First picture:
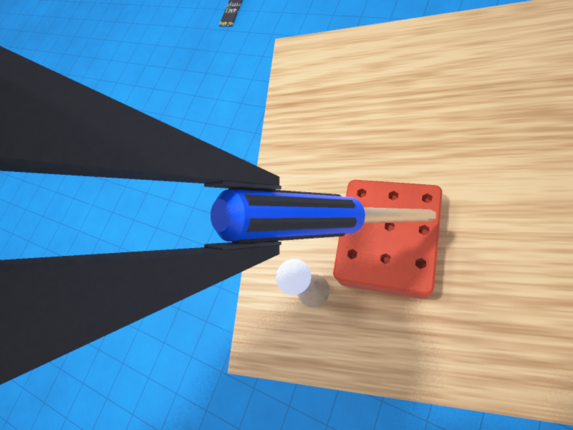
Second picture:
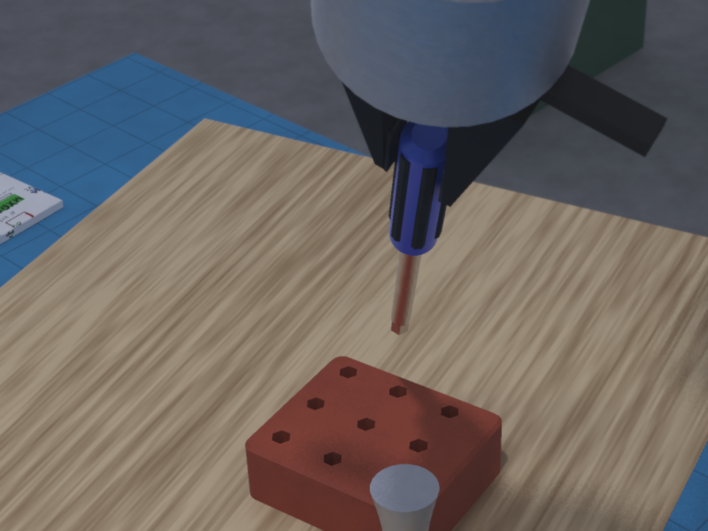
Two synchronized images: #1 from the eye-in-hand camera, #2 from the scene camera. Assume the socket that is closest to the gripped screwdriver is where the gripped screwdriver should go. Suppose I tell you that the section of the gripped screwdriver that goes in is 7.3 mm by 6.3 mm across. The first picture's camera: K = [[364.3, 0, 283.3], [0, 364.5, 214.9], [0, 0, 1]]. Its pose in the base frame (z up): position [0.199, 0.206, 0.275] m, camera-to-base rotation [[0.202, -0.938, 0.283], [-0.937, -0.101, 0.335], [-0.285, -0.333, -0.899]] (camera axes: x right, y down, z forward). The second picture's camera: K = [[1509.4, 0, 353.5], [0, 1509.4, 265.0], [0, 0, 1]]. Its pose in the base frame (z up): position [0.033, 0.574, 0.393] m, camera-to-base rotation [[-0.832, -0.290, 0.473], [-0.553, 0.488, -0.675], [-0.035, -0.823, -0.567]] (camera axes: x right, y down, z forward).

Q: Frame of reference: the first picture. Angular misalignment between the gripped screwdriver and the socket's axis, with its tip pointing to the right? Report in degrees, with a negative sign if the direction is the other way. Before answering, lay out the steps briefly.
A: Tip at (430, 215)
50 mm back along its center line: (389, 215)
If it were straight, that would be at (438, 180)
The difference has a component of 41.1 px to the left
At about 2.18 px/mm, that's 41.1 / 2.18 = 18.9 mm
Its upper end leans asin(18.9 / 50) = 22° that way, so its tip points to the right
Answer: 22

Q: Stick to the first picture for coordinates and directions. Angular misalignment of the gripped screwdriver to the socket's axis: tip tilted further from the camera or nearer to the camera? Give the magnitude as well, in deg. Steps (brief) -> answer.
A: Tip at (430, 215)
50 mm back along its center line: (389, 215)
If it were straight, that would be at (438, 180)
The difference has a component of 37.2 px nearer to the camera
At about 1.93 px/mm, that's 37.2 / 1.93 = 19.3 mm
Its upper end leans asin(19.3 / 50) = 23° that way, so its tip points further from the camera
Answer: 23 degrees further

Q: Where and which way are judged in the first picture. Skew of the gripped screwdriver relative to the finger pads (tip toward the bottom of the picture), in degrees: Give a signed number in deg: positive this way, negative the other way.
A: 0
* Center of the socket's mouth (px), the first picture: (424, 230)
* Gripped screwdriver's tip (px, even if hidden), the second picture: (399, 326)
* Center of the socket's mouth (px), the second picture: (398, 391)
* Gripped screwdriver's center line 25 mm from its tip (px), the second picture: (403, 301)
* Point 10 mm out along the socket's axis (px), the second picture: (397, 371)
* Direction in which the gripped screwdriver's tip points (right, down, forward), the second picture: [-0.03, 0.39, 0.92]
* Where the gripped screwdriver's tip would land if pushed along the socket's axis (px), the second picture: (400, 388)
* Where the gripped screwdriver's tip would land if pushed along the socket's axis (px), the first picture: (427, 230)
